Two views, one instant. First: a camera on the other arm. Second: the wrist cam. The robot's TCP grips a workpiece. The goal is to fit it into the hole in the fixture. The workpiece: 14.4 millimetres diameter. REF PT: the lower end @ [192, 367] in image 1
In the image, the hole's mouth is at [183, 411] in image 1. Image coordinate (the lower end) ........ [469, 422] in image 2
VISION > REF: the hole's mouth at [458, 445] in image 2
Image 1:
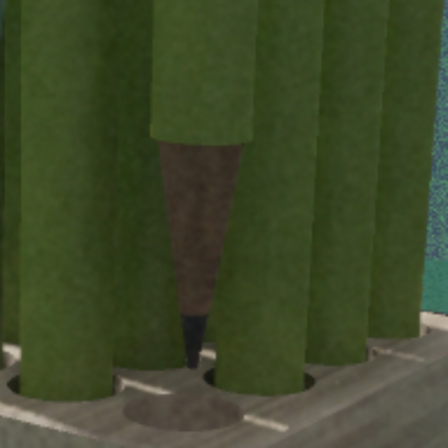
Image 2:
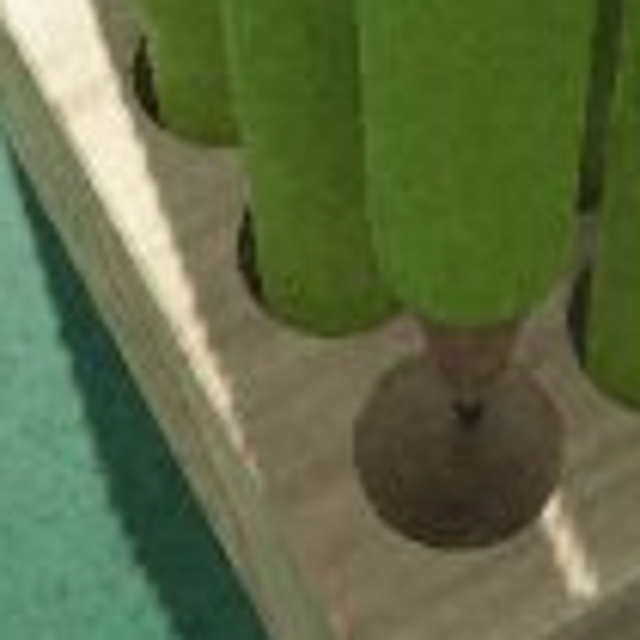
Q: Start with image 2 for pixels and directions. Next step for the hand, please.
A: It's lined up and straight, so guide it straight in.
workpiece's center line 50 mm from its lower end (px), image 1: [205, 24]
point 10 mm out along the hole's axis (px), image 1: [185, 347]
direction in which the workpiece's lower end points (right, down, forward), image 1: [-0.05, 0.96, 0.26]
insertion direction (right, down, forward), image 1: [-0.05, 0.96, 0.26]
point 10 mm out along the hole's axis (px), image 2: [459, 397]
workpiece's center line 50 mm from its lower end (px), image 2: [473, 116]
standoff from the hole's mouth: 7.0 mm
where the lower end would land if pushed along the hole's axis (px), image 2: [468, 454]
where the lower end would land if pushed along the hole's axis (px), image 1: [191, 412]

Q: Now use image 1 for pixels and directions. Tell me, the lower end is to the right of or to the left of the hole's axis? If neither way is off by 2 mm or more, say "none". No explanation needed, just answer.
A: none

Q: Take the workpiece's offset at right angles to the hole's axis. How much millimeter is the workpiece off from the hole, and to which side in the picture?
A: 1.1 mm to the right
